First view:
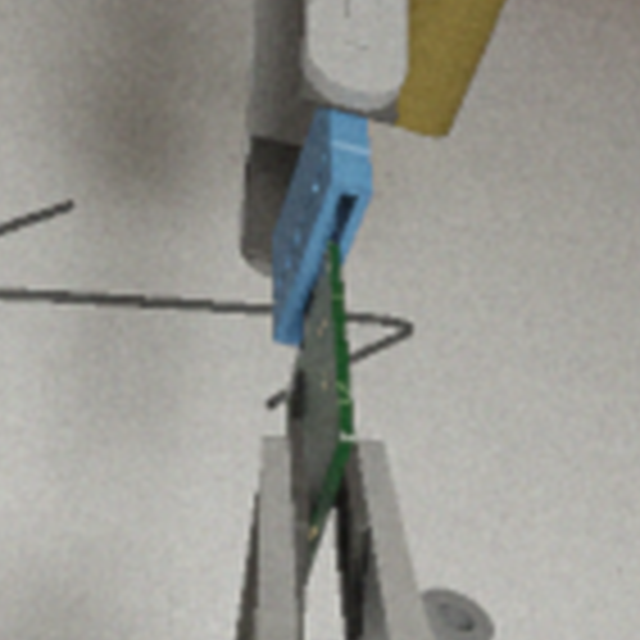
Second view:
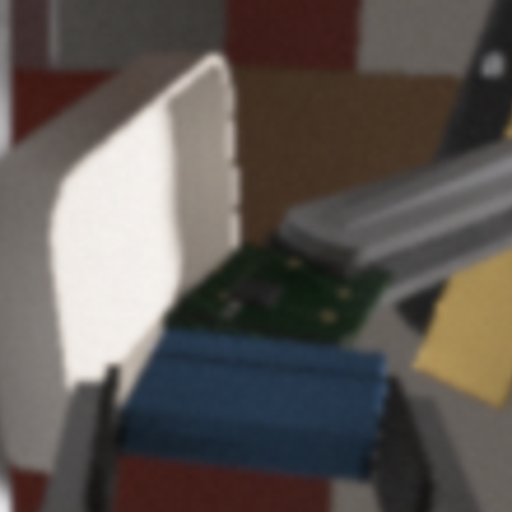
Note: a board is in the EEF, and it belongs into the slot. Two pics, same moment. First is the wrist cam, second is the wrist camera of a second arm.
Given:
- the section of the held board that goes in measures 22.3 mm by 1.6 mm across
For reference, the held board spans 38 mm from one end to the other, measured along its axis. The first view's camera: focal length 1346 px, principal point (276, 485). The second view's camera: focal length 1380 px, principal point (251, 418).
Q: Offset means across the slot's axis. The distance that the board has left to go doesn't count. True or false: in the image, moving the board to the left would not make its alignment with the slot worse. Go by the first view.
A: False
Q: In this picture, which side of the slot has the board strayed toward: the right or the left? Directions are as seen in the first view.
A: It has strayed toward the left.
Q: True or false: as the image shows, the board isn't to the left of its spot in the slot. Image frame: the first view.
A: False
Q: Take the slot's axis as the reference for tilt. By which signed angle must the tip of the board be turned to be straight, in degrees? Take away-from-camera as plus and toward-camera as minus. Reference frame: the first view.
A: -8°
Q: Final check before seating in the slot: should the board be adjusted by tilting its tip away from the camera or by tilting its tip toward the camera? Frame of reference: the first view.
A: It should be adjusted by tilting its tip 8° toward the camera.
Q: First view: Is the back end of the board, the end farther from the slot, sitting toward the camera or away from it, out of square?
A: Toward the camera
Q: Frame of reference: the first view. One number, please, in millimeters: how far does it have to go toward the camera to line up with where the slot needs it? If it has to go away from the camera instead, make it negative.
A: +3.2 mm
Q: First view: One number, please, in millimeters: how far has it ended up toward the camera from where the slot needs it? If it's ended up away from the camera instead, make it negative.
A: -3.2 mm
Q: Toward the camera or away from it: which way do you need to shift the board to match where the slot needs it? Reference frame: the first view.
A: Toward
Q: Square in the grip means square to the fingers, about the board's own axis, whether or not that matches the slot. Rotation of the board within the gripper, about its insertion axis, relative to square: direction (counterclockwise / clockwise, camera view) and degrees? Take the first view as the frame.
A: clockwise, 11°
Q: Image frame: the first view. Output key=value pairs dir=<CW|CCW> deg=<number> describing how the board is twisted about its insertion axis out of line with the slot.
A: dir=CCW deg=3
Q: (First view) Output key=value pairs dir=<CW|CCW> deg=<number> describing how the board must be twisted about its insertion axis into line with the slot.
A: dir=CW deg=3
